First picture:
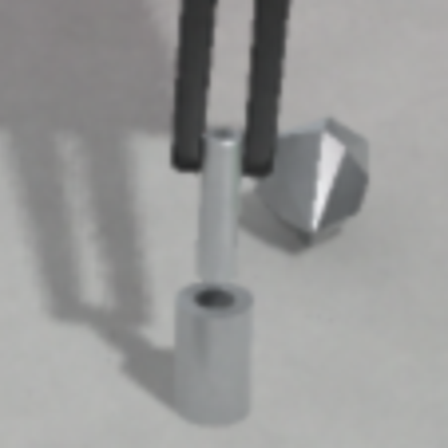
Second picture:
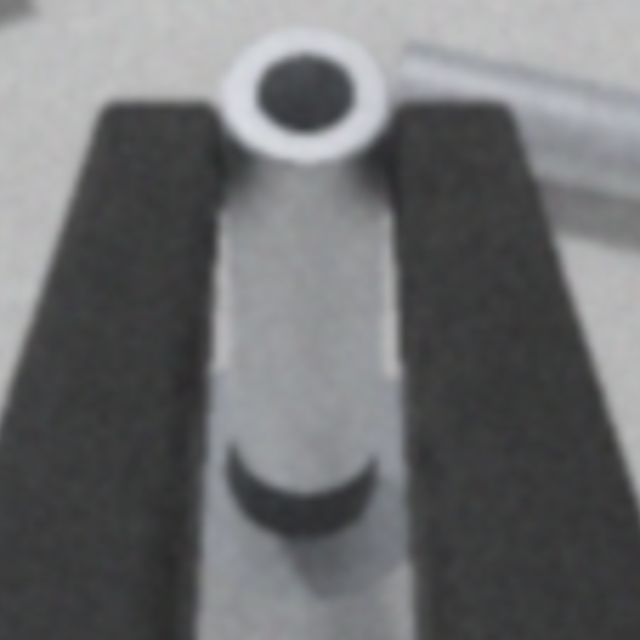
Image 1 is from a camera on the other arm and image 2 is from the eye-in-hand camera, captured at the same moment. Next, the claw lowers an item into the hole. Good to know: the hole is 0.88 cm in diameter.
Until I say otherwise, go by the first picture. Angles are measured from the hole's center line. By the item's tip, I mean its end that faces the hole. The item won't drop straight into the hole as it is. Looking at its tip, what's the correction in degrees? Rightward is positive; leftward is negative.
+2°
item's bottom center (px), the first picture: (215, 274)
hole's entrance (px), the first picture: (214, 299)
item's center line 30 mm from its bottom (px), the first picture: (223, 139)
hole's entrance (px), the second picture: (302, 470)
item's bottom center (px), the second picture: (305, 425)
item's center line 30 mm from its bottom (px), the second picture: (305, 106)
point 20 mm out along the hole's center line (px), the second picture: (316, 278)
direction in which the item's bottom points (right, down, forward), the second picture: [0.00, 0.65, 0.76]
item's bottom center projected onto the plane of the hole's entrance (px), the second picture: (302, 475)
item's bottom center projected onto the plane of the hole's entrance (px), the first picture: (214, 298)
